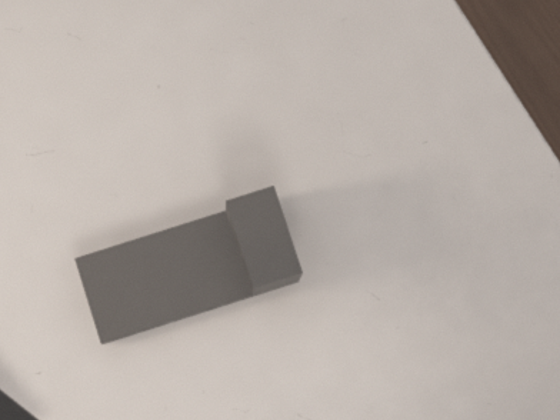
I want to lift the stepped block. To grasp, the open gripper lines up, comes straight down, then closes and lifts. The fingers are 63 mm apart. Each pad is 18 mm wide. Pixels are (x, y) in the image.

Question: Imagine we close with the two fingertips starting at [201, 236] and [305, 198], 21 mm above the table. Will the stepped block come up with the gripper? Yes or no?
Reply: Yes
